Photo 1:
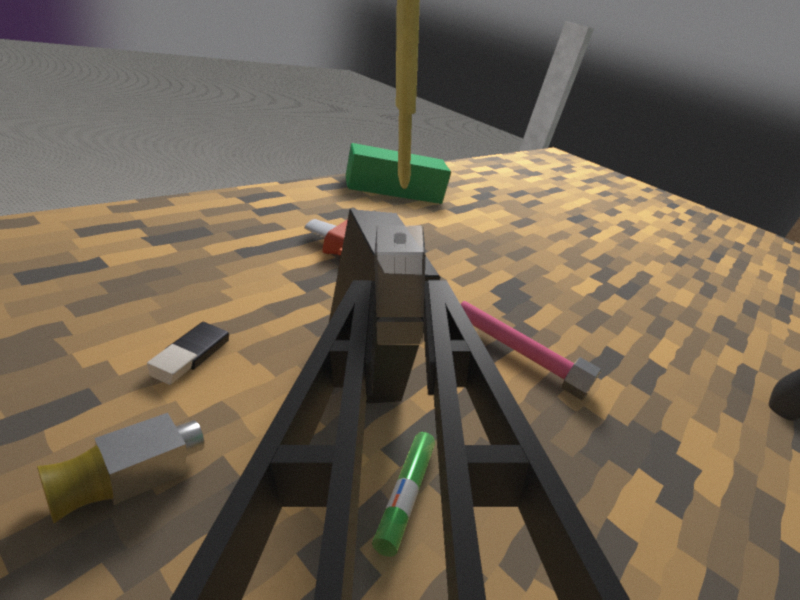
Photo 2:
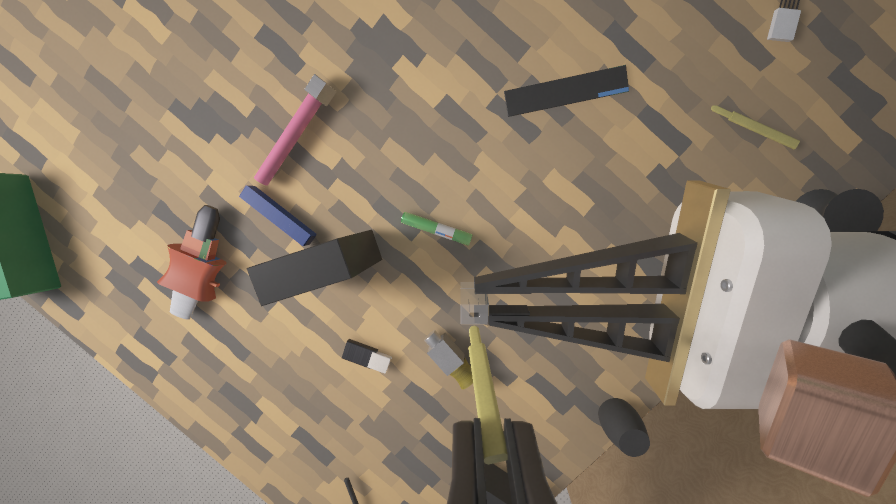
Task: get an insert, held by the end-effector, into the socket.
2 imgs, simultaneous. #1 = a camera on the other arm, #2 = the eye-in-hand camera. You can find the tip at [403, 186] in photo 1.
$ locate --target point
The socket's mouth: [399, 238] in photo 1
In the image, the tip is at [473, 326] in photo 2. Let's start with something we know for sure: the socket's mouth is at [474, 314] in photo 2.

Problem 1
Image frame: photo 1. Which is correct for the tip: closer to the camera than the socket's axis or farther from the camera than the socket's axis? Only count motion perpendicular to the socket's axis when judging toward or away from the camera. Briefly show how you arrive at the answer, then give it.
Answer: Photo 1: tip at [403, 186], socket at [399, 238]
Photo 2: tip at [473, 326], socket at [474, 314]
Let g be the gap along the axis, d the offset away from photo 1's camera, and s the offset to the right in photo 1
s ≈ 0.7 mm
In photo 1 it looks 9.8 mm out along the axis: 0.88 g + 0.47 d = 9.8
In photo 2 it looks -0.9 mm across the axis (right is positive): -1.0 d + 0.08 s = -0.9
Solving: g = 10.6 mm, d = 1.0 mm
Answer: Farther
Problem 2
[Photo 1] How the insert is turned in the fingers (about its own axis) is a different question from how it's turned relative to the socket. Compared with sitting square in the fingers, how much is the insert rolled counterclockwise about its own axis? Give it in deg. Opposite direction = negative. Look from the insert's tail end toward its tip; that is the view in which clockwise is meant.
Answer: 13
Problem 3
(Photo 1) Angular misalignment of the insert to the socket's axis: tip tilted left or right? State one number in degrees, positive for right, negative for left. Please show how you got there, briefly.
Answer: Tip at [403, 186]
20 mm back along its center line: [406, 71]
If it were straight, that would be at [404, 70]
The difference has a component of 2.1 px right
At about 6.1 px/mm, that's 2.1 / 6.1 = 0.3 mm
Its tail end leans asin(0.3 / 20) = 1° that way, so its tip points left
Answer: -1
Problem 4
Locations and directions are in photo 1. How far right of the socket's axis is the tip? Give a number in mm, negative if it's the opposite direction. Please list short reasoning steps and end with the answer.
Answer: Tip at [403, 186], socket at [399, 238]
Gap along the axis ≈ 10.5 mm
Pushed straight in, it lands at [403, 235]
Its miss has a component of 3.5 px right
Scale that way ≈ 4.98 px/mm
Offset = 3.5 / 4.98 = 0.7 mm
Answer: 0.7
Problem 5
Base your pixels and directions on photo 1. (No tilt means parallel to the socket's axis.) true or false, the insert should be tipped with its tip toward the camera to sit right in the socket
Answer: true
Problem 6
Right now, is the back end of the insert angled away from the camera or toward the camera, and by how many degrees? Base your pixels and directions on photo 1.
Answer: Toward the camera, 3 degrees
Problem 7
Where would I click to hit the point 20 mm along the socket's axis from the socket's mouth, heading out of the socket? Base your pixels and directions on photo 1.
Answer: [399, 136]
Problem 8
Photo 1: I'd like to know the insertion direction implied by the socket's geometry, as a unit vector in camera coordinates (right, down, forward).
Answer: [0.00, 0.82, 0.58]
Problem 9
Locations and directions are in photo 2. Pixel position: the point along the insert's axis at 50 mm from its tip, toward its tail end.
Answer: [489, 422]
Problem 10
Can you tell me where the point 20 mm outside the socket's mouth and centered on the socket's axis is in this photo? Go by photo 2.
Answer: [476, 341]
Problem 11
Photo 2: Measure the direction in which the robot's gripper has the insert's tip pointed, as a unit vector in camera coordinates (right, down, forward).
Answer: [-0.03, -0.34, 0.94]
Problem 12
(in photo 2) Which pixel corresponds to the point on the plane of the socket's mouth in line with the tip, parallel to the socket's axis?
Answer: [472, 313]
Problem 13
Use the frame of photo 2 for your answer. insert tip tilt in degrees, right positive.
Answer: -3
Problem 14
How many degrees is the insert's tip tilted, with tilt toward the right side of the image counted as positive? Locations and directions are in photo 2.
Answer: -3°
